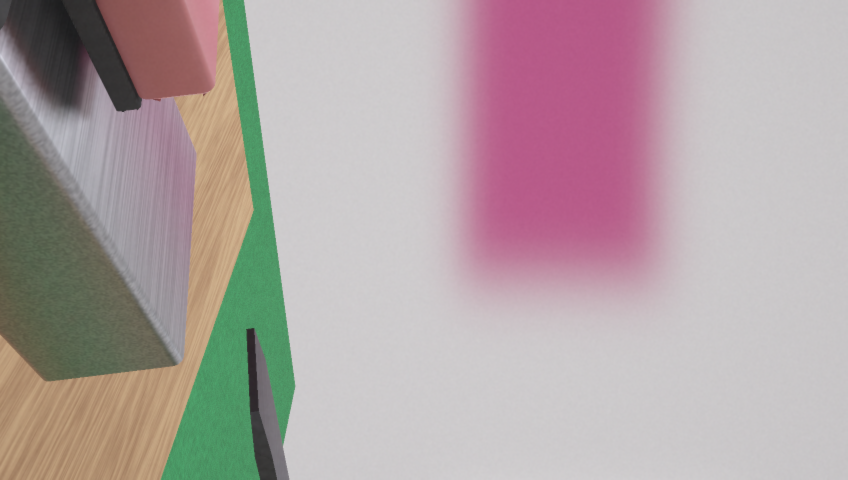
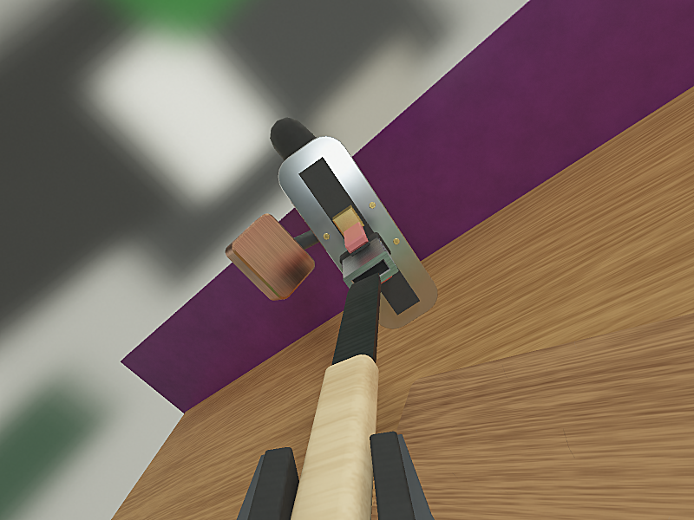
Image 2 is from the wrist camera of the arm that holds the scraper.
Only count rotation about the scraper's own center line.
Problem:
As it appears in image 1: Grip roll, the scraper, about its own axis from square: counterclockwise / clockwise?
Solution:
clockwise
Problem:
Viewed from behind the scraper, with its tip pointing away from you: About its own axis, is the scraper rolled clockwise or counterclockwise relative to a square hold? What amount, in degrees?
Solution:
counterclockwise, 21 degrees
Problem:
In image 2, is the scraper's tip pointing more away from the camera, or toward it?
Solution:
away
